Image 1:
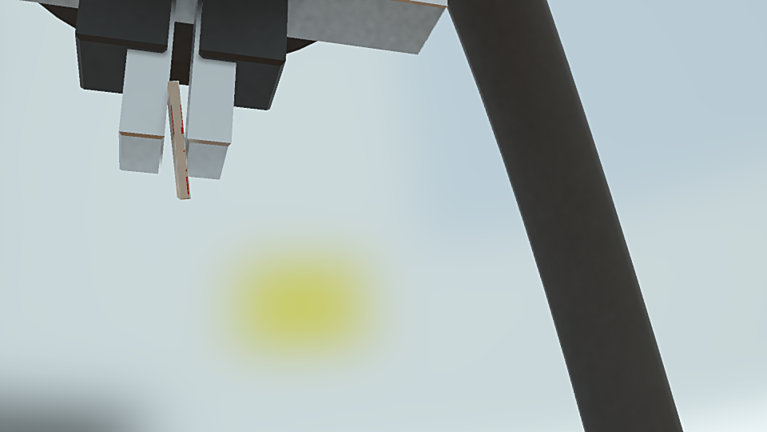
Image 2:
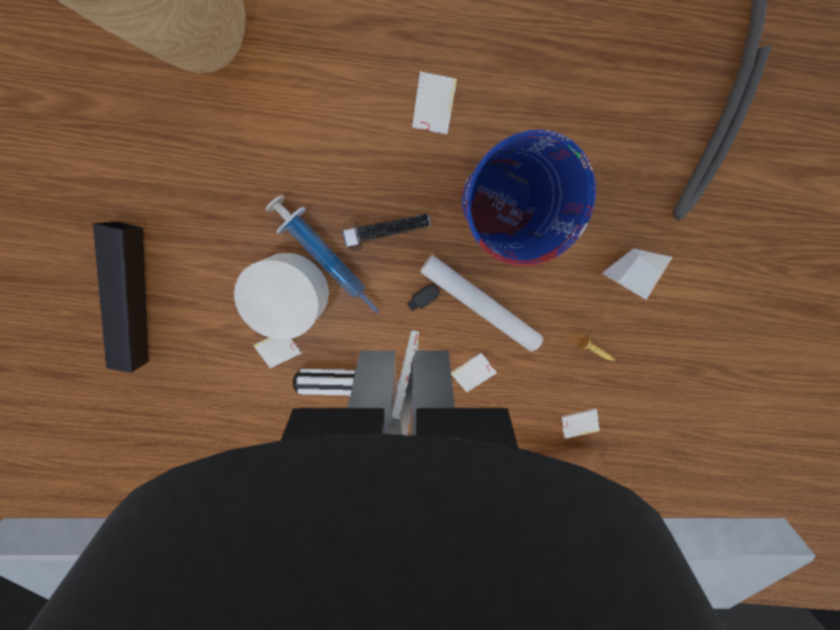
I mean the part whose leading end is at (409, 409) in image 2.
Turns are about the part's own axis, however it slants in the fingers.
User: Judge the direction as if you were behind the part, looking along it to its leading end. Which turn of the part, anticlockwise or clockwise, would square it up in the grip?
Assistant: anticlockwise
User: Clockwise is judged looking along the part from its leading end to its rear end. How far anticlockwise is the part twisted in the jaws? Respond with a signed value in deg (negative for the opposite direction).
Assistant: 11
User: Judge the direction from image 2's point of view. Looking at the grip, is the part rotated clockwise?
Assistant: yes
